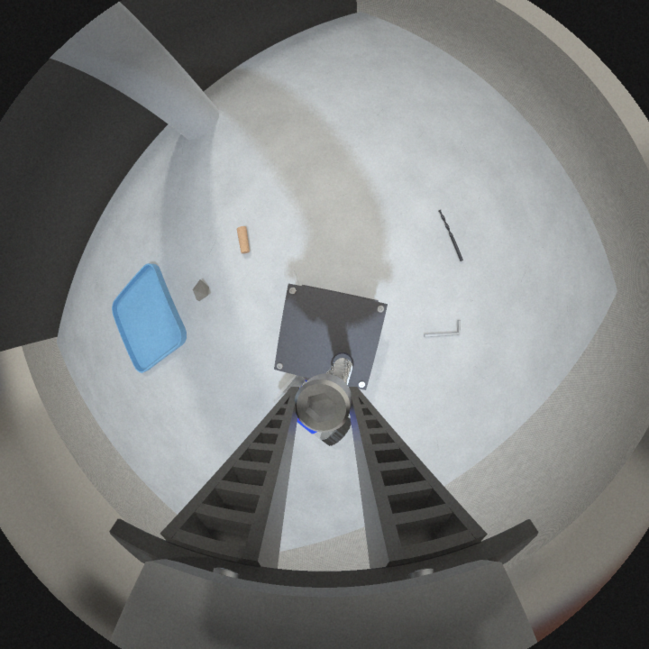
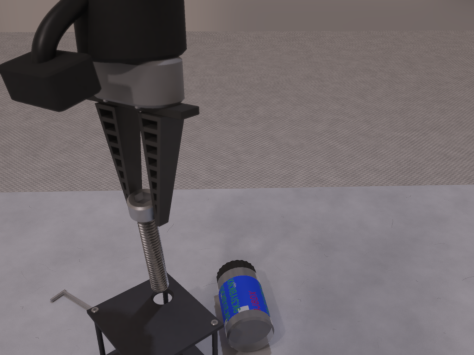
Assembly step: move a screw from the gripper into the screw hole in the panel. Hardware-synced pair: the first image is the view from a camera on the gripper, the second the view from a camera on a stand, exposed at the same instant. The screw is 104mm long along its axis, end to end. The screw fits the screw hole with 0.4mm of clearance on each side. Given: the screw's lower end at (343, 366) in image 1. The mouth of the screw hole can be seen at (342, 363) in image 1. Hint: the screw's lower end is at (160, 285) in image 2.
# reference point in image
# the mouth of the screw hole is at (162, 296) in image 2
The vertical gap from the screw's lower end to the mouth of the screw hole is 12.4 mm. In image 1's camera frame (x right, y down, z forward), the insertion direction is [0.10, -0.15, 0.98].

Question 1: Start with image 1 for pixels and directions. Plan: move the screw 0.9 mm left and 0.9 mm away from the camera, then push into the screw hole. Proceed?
No. Swing the screw's rear end 4 degrees right and 8 degrees away from the camera, pivoting on its tip. Then make that move, and push it straight in.
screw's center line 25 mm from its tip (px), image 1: (340, 372)
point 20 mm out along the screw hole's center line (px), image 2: (161, 279)
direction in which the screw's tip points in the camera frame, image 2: [0.03, 0.78, 0.62]
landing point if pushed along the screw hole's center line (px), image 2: (161, 296)
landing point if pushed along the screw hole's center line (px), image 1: (343, 362)
